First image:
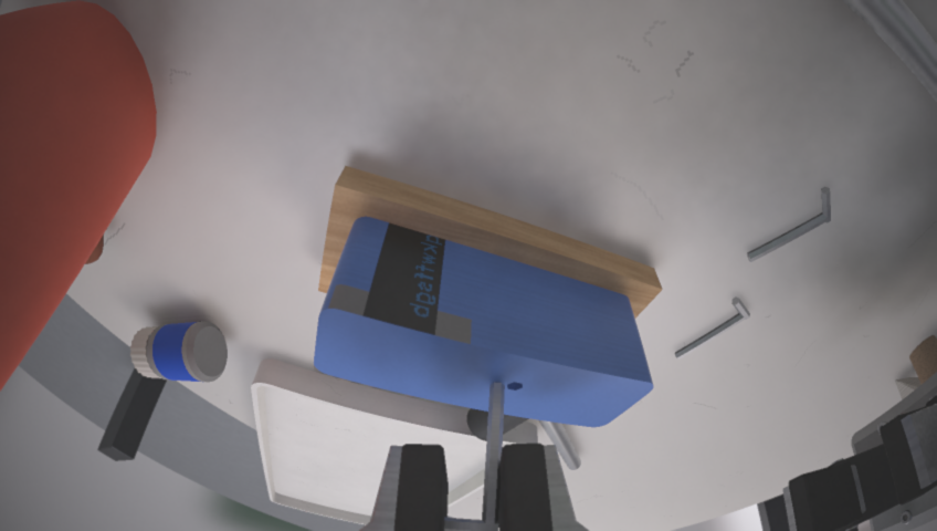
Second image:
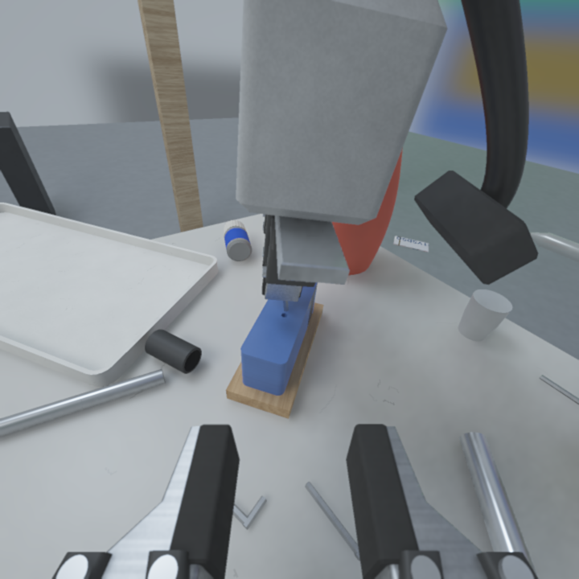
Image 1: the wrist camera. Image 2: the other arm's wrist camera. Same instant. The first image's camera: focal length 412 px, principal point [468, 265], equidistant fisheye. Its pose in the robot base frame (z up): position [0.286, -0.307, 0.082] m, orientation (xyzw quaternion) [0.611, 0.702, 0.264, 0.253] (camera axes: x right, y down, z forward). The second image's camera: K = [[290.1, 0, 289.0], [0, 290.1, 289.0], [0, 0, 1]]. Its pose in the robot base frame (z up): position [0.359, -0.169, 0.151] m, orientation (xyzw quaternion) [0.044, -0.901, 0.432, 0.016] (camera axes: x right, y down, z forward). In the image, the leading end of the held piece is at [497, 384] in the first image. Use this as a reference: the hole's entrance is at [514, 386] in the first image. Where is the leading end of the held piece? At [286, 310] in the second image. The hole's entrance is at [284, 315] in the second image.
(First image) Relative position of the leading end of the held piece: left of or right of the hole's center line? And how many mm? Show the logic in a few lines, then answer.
Tip at [497, 384], hole at [514, 386]
Gap along the axis ≈ 0.3 mm
Pushed straight in, it lands at [497, 383]
Its miss has a component of 17.4 px left
Scale that way ≈ 4.64 px/mm
Offset = 17.4 / 4.64 = 3.8 mm
So: 3.8 mm left

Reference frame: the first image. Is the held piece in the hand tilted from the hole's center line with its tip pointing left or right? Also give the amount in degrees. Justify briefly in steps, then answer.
Tip at [497, 384]
30 mm back along its center line: [489, 525]
If it were straight, that would be at [497, 523]
The difference has a component of 8.7 px left
At about 5.5 px/mm, that's 8.7 / 5.5 = 1.6 mm
Its rear end leans asin(1.6 / 30) = 3° that way, so its tip points right
So: 3 deg right

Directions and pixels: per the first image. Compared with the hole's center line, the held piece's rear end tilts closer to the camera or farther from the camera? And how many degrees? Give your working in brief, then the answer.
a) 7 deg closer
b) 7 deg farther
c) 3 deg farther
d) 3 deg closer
If it were straight, the held piece would be seen about 59° from end-on
It's seen about 66° from end-on
Its rear end leans 66 - 59 = 7° farther from the camera, so its tip points closer to the camera
So: b

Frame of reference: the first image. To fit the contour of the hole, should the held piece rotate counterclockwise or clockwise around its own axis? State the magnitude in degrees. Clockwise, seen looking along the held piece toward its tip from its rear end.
Unclear from this view: somewhere between 32 deg clockwise and 3 deg counterclockwise. A closer look or another angle would help.
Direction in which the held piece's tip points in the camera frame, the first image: [0.07, -0.76, 0.64]
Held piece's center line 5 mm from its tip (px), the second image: [285, 303]
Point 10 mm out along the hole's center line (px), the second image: [285, 302]
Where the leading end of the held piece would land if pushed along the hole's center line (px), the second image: [286, 310]
